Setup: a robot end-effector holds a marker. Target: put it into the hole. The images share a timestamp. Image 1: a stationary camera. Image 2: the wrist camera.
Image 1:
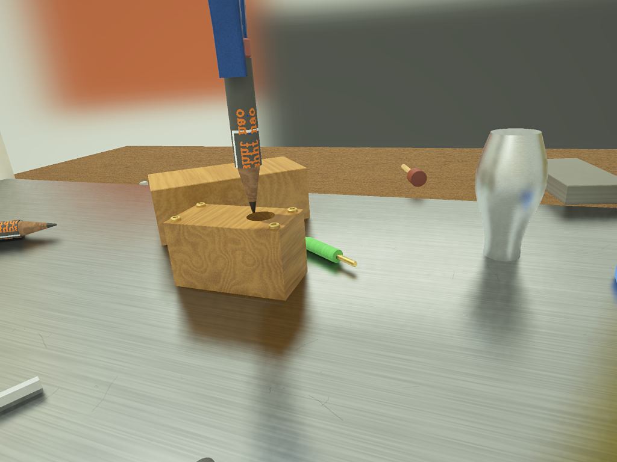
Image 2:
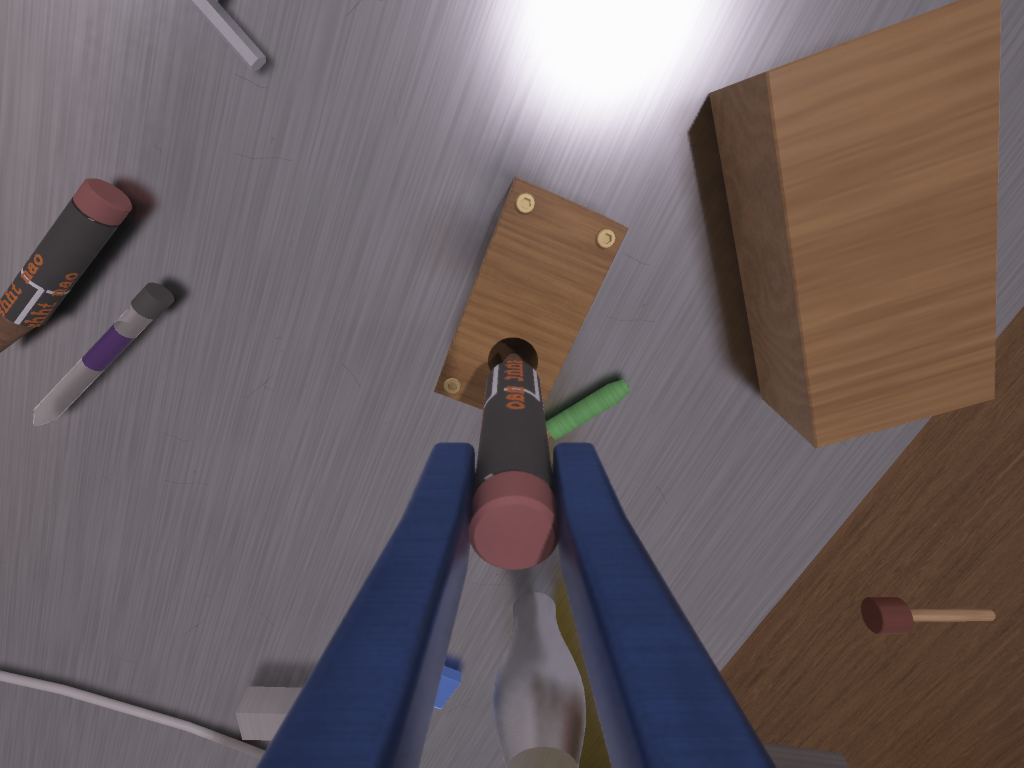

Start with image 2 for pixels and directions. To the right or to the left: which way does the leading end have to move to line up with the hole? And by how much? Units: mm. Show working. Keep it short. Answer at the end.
Leading end at (513, 353), hole at (513, 361)
Gap along the axis ≈ 2.6 mm
Pushed straight in, it lands at (513, 350)
Its miss has a component of 0.1 px to the right
Scale that way ≈ 2.84 px/mm
Offset = 0.1 / 2.84 = 0.0 mm
Final answer: 0.0 mm
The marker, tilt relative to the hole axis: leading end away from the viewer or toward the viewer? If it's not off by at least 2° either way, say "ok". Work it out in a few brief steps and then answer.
If it were straight, the marker would be seen about 19° from end-on
It's seen about 19° from end-on
Its rear end leans 19 - 19 = 0°
Final answer: ok
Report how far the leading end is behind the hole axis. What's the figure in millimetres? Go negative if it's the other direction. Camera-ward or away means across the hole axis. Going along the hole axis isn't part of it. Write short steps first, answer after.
Image 2: leading end at (513, 353), hole at (513, 361)
Image 1: leading end at (253, 212), hole at (260, 216)
Let g be the gap along the axis, d the offset away from image 2's camera, and s the offset to the right in image 2
s ≈ 0.1 mm
In image 2 it looks -2.9 mm out along the axis: 0.34 g + 0.94 d = -2.9
In image 1 it looks 2.6 mm out along the axis: 0.95 g - 0.03 d + 0.32 s = 2.6
Solving: g = 2.6 mm, d = -4.0 mm
Final answer: -4.0
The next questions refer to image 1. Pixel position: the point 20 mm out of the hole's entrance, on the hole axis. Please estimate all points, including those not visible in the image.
(257, 184)
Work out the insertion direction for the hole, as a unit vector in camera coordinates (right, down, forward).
[0.06, 0.93, 0.36]
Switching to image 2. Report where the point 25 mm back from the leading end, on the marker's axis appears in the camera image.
(513, 380)
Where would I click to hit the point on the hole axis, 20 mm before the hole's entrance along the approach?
(513, 382)
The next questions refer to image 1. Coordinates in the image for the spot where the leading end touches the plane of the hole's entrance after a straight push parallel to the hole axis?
(254, 216)
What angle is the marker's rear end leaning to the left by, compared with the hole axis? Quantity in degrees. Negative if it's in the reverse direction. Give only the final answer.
0
